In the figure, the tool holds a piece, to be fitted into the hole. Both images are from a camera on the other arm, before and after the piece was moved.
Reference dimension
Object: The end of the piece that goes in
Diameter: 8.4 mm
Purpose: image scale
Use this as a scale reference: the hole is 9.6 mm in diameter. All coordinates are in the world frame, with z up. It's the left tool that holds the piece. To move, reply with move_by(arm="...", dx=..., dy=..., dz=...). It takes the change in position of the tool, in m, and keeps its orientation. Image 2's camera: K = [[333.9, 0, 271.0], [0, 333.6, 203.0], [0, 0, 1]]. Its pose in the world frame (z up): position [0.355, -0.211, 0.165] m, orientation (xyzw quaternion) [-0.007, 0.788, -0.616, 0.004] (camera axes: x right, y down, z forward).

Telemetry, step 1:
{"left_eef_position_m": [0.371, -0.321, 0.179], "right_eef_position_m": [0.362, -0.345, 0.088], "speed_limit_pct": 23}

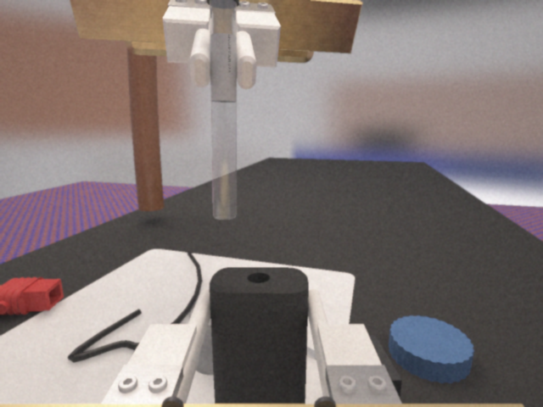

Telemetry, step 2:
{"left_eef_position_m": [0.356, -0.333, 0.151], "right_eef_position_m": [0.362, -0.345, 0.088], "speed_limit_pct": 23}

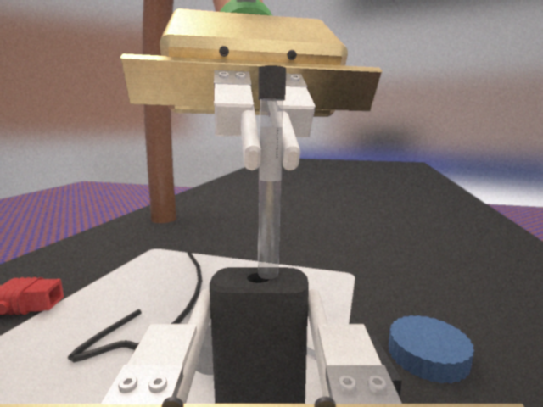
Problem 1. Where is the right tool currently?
[0.362, -0.345, 0.088]
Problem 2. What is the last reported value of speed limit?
23%
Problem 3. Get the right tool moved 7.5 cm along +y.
move_by(arm="right", dx=0.000, dy=0.075, dz=0.000)
